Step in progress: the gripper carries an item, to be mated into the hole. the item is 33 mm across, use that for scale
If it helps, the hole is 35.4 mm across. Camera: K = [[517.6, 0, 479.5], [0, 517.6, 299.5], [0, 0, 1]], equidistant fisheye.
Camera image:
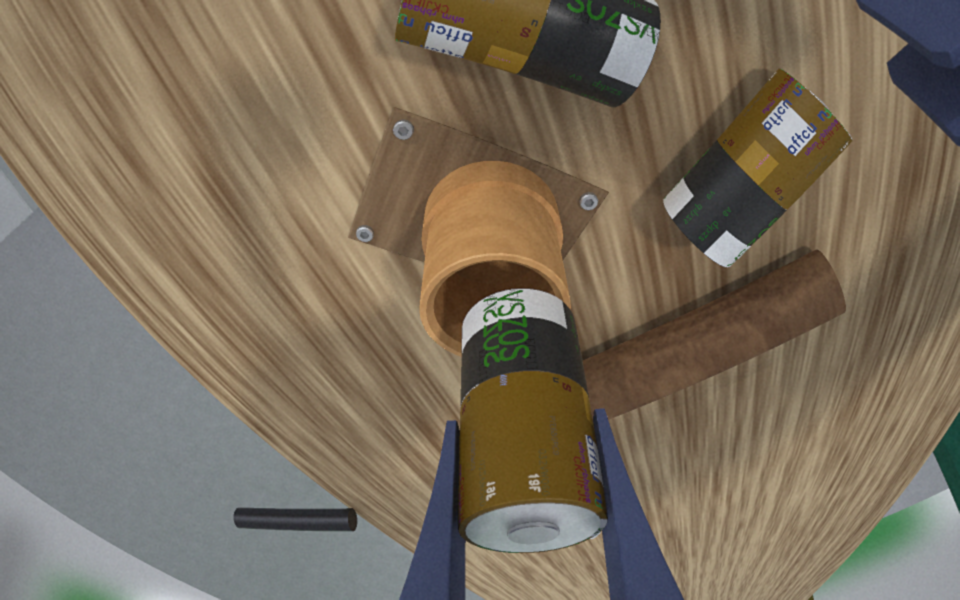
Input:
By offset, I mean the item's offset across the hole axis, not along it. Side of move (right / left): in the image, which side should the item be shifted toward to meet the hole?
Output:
Left
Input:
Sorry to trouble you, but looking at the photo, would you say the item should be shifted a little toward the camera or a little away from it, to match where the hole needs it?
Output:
toward
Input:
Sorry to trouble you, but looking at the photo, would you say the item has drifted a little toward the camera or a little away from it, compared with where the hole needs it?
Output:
away
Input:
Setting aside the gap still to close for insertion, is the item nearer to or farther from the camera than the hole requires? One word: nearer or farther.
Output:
farther
